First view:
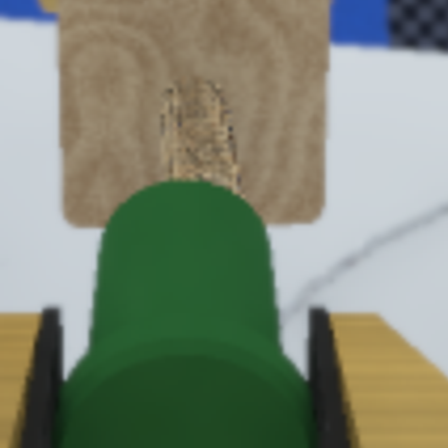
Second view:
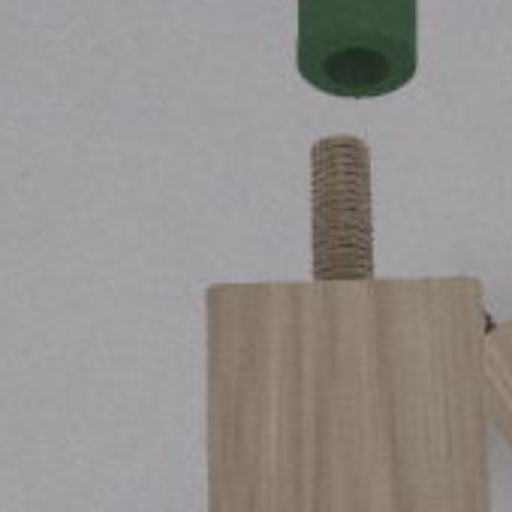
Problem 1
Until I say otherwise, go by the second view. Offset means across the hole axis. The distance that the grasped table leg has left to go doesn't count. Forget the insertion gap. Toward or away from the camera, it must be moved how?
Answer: Toward the camera

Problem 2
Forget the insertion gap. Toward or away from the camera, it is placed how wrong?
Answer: Too far away from the camera

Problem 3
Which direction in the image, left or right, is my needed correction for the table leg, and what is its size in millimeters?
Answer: Right, 1.6 mm

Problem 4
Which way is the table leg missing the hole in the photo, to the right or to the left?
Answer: It's missing it to the left.

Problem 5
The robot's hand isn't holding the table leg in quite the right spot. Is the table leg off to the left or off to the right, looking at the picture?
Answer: It's off to the left.

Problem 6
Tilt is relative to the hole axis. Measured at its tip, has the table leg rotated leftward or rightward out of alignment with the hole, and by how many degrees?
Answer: Leftward, 2°

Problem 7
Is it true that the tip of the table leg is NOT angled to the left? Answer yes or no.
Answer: no

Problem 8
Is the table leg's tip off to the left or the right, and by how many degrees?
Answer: The left, 2°
